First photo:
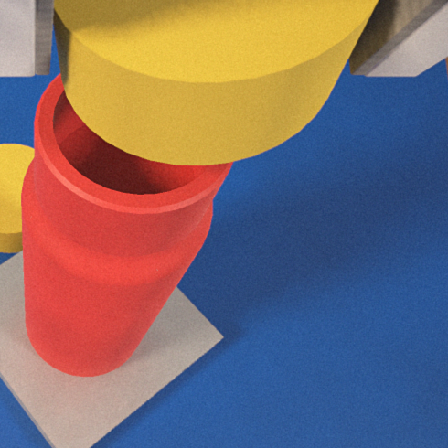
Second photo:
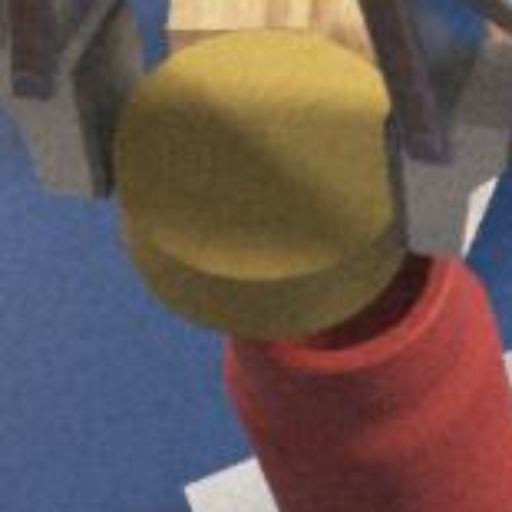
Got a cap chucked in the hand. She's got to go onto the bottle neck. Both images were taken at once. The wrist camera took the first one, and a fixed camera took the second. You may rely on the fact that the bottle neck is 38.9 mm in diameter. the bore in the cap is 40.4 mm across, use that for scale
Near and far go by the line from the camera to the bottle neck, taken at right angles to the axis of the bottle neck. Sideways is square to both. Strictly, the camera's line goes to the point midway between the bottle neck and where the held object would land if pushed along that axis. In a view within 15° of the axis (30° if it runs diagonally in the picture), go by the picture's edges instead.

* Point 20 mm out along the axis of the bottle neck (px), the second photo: (309, 197)
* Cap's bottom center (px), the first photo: (192, 53)
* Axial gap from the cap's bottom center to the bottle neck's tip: 15.6 mm
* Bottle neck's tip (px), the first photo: (136, 123)
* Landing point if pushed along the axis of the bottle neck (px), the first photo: (170, 116)
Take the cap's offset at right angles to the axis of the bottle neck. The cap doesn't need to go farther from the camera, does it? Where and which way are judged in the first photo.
No, it doesn't.
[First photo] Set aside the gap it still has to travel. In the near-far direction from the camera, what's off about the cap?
It's too far from the camera.
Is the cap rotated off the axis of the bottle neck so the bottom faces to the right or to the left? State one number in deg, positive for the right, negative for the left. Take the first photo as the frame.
7.9
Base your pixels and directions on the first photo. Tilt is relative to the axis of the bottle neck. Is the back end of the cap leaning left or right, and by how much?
Left, 7.9°
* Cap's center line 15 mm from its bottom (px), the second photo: (265, 163)
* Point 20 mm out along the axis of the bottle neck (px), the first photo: (158, 40)
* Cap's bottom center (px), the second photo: (269, 214)
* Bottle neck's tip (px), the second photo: (331, 263)
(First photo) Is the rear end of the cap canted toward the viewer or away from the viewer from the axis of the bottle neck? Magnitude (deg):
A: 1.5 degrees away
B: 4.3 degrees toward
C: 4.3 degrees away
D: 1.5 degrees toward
B
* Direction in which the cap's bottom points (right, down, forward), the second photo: [-0.16, 0.52, 0.84]
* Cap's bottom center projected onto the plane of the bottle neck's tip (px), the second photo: (287, 266)
